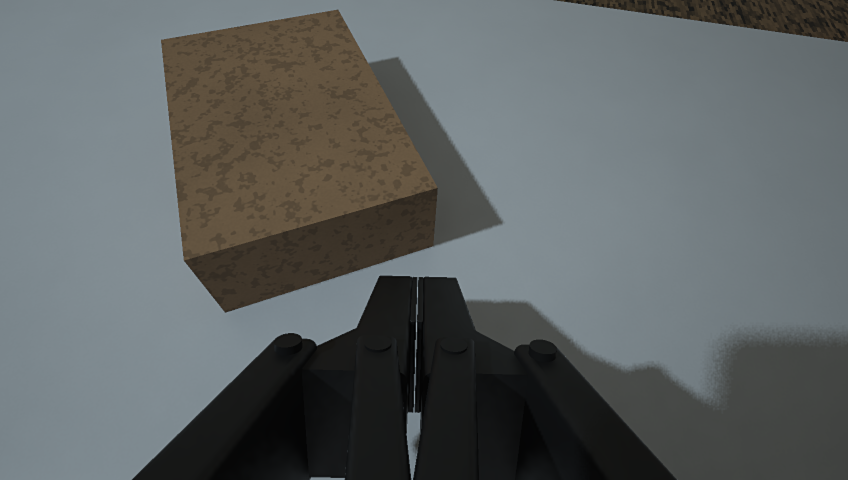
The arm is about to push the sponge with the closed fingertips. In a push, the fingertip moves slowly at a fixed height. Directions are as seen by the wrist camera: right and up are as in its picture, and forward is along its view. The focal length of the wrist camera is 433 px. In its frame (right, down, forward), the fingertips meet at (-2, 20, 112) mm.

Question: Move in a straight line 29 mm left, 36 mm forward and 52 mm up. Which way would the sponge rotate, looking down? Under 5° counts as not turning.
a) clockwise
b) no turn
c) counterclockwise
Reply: c

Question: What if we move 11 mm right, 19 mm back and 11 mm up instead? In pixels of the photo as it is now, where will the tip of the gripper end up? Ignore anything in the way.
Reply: (468, 283)

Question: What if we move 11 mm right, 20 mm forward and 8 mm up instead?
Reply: (455, 279)

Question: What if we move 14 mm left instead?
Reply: (360, 318)
